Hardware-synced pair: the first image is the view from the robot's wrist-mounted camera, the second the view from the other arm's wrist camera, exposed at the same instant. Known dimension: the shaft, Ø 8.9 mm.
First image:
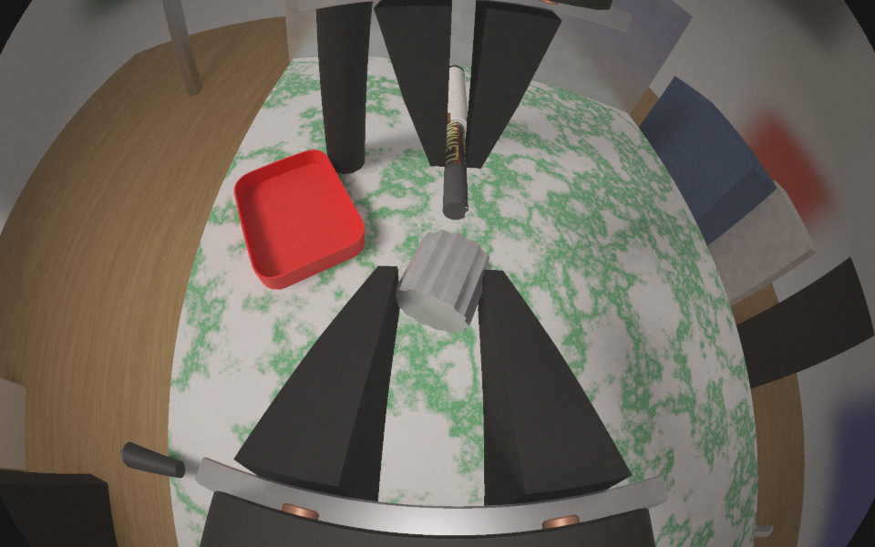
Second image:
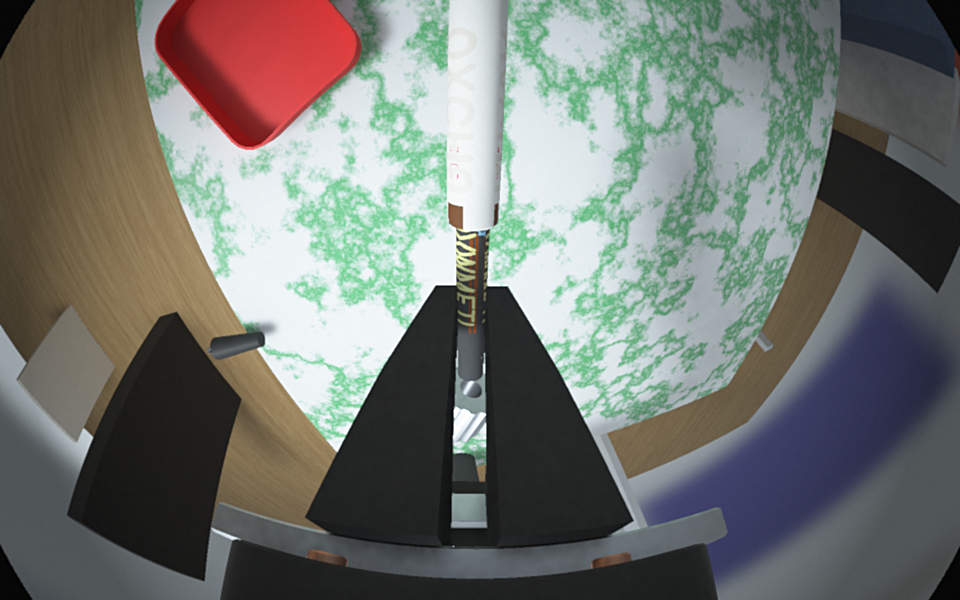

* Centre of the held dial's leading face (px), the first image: [455, 256]
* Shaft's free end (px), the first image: [455, 211]
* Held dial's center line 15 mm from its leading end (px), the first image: [438, 293]
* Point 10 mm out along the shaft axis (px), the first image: [455, 233]
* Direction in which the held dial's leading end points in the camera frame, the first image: [0.38, -0.80, 0.48]
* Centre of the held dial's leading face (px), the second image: [471, 388]
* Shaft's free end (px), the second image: [470, 372]
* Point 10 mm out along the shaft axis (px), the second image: [470, 391]
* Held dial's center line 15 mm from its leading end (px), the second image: [458, 409]
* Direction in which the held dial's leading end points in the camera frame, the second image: [0.37, -0.77, -0.52]
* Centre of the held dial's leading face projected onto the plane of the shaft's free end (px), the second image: [471, 361]
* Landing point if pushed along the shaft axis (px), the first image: [455, 222]
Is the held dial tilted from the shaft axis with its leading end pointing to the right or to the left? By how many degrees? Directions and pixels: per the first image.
Right, 20 degrees
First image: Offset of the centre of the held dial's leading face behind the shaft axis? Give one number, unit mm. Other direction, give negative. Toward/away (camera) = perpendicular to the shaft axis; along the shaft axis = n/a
6
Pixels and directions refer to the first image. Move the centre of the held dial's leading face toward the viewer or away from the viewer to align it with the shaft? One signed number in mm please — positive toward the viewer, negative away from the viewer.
6
